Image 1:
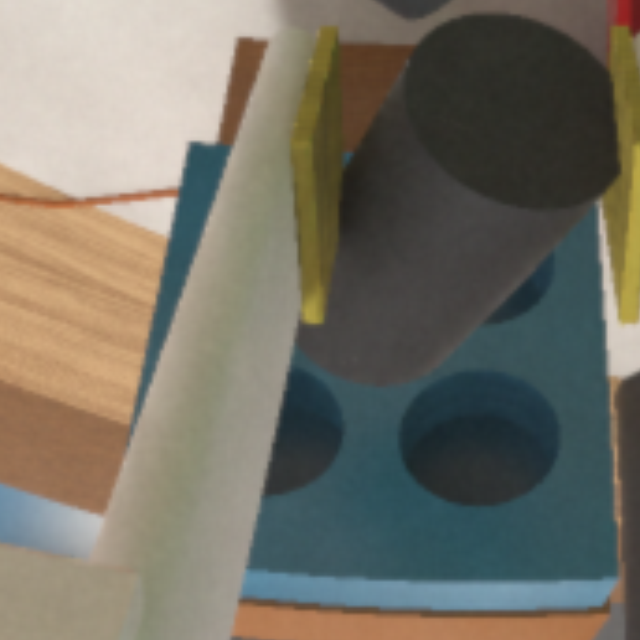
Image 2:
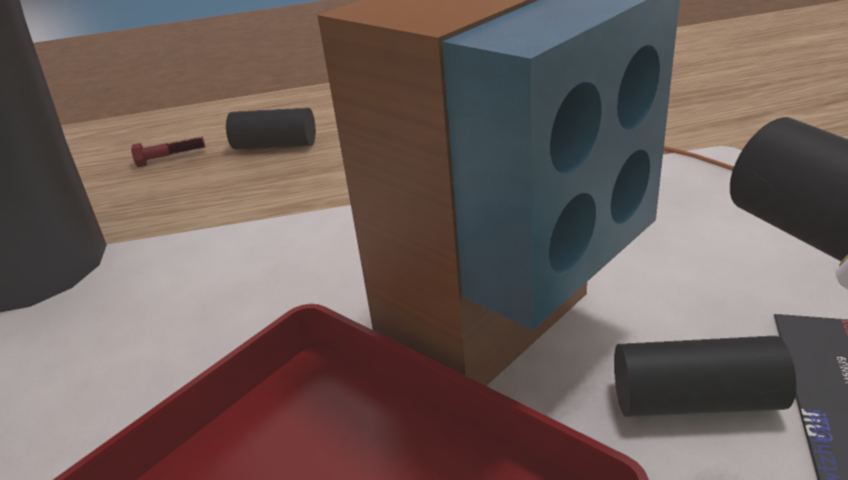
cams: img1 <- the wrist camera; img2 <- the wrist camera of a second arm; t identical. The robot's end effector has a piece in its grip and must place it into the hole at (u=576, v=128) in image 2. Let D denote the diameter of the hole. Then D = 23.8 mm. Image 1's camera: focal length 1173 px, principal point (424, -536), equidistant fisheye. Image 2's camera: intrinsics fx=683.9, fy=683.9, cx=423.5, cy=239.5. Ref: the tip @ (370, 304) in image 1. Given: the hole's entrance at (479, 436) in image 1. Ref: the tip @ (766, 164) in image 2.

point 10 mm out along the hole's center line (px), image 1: (480, 417)
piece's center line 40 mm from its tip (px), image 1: (487, 152)
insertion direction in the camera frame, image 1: [0.02, 0.91, 0.41]
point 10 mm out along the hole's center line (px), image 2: (611, 137)
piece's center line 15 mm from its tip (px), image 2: (824, 190)
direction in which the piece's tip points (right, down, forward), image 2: [-0.45, -0.46, 0.76]
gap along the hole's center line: 43 mm
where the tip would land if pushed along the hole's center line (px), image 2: (604, 125)
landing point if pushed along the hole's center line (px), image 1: (387, 410)
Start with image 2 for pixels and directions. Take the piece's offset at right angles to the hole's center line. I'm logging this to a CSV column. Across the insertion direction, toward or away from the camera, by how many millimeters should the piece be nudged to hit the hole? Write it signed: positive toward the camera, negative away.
14
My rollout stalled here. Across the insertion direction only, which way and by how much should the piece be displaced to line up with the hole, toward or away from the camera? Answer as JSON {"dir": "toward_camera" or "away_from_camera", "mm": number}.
{"dir": "toward_camera", "mm": 14}
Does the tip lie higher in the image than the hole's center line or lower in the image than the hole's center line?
higher
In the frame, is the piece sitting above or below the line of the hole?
Above
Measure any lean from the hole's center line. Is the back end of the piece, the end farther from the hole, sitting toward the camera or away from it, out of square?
Toward the camera
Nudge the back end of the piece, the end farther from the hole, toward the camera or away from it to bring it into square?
Away from it
